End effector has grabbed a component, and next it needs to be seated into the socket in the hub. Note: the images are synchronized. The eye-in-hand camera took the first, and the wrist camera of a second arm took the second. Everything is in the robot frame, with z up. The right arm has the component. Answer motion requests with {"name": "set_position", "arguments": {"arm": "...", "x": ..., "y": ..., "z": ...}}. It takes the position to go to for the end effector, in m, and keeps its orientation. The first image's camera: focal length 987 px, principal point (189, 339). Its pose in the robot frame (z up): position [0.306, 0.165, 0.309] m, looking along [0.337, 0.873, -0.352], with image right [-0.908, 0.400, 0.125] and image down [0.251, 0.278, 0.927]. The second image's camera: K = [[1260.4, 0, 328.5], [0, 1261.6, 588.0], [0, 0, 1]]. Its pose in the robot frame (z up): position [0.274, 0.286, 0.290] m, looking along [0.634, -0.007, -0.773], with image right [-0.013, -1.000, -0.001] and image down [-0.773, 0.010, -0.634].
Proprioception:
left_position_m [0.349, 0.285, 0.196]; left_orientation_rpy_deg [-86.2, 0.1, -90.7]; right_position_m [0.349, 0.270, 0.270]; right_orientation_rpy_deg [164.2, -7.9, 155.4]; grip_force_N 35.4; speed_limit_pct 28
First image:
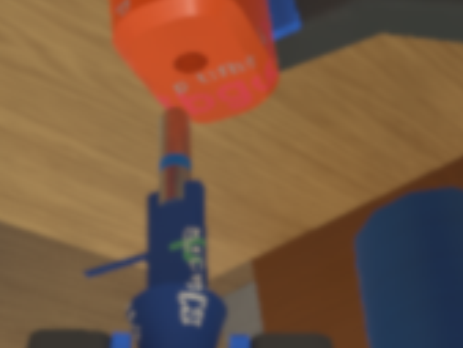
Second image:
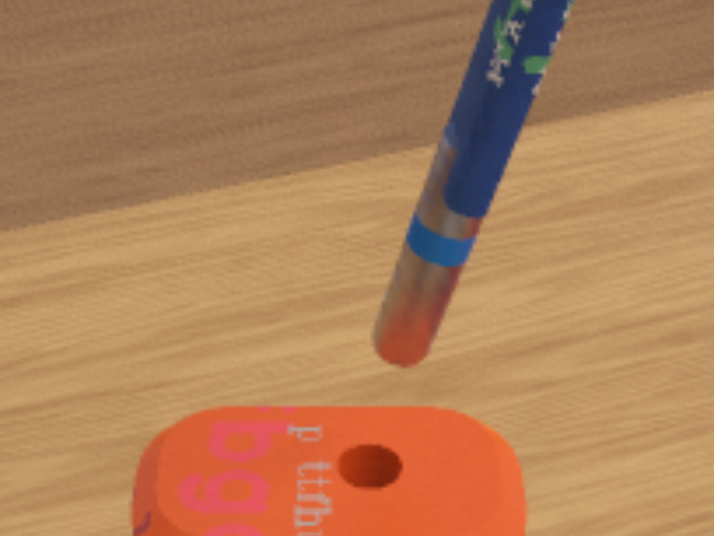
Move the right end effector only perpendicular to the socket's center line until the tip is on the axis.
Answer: {"name": "set_position", "arguments": {"arm": "right", "x": 0.346, "y": 0.272, "z": 0.270}}
